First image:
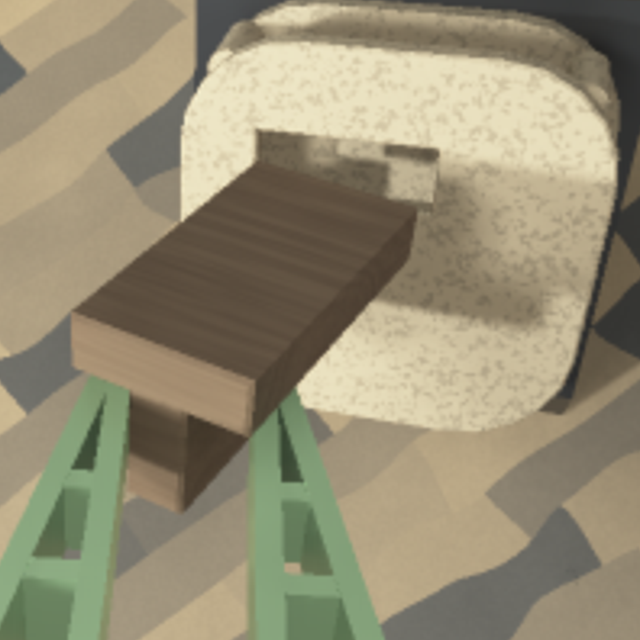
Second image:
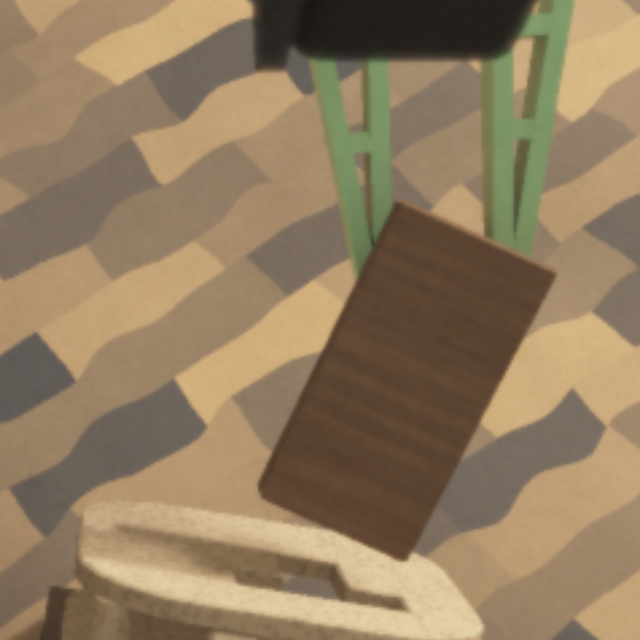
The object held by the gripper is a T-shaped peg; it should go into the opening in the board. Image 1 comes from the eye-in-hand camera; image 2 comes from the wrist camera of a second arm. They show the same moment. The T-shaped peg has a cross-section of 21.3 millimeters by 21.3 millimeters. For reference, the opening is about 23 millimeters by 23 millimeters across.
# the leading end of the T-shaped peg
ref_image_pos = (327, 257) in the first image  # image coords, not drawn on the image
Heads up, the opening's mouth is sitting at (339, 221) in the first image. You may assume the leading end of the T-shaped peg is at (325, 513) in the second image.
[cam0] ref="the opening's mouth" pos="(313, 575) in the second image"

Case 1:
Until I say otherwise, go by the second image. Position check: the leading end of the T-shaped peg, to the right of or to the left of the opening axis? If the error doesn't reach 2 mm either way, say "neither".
neither

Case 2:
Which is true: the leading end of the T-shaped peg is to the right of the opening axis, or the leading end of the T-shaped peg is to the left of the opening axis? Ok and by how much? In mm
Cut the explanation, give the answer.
left, 0.1 mm

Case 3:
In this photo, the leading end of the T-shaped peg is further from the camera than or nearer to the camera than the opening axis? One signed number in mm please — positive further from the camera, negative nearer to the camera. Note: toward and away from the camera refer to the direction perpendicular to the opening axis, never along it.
+0.4

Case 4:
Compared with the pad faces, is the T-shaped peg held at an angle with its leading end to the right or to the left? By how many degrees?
left, 28 degrees
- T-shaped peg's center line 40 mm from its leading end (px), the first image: (161, 423)
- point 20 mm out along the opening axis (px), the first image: (308, 300)
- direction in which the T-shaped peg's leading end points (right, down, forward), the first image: [0.54, -0.53, 0.66]
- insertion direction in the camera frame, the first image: [0.31, -0.60, 0.74]
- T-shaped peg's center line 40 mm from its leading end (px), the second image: (462, 240)
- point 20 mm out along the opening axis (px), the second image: (343, 433)
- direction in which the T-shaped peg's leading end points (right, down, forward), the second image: [-0.40, 0.87, 0.28]
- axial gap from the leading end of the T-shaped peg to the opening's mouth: 8.7 mm
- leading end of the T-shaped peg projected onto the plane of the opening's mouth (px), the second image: (312, 575)
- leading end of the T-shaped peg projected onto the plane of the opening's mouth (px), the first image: (339, 224)

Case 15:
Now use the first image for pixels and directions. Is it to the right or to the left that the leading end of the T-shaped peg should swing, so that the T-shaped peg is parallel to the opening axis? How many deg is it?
left, 14 degrees
